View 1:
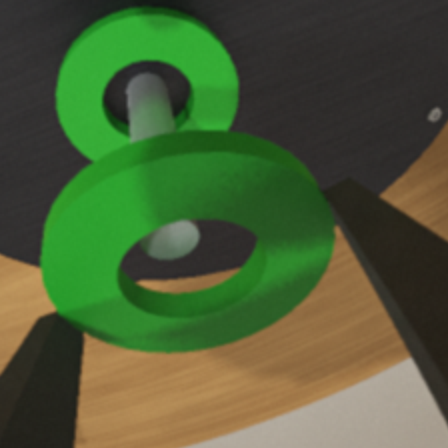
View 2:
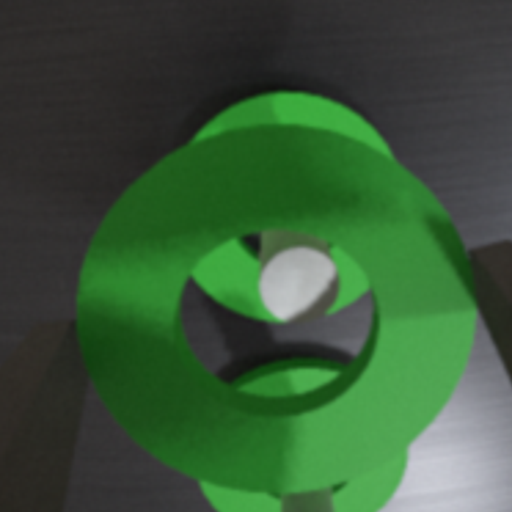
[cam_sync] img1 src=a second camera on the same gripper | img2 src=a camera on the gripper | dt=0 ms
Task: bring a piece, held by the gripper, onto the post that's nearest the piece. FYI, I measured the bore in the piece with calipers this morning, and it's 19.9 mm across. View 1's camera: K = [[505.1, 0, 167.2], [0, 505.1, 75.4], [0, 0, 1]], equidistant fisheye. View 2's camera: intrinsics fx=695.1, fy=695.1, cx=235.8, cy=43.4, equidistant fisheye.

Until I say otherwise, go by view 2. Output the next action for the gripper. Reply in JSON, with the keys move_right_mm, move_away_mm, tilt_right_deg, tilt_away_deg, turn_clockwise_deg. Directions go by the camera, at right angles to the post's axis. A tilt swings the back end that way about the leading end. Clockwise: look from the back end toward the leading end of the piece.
{"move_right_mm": 2.8, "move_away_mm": -1.2, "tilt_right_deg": 0, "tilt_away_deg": 0, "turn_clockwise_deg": 0}
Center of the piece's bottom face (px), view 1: (187, 247)
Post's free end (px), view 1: (169, 239)
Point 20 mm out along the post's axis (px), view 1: (187, 354)
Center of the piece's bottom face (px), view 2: (276, 311)
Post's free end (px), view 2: (300, 286)
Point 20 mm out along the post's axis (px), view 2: (312, 359)
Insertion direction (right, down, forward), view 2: [0.04, 0.04, 1.00]
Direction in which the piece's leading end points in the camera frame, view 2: [0.05, 0.04, 1.00]
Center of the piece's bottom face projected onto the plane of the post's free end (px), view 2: (275, 299)
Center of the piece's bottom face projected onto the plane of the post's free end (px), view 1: (183, 227)

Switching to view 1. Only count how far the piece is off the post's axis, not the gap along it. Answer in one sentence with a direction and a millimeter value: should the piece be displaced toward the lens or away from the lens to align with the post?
It should be displaced 1.9 mm away from the lens.

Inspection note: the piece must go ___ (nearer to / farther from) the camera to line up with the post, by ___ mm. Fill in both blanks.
Farther from, 1.9 mm
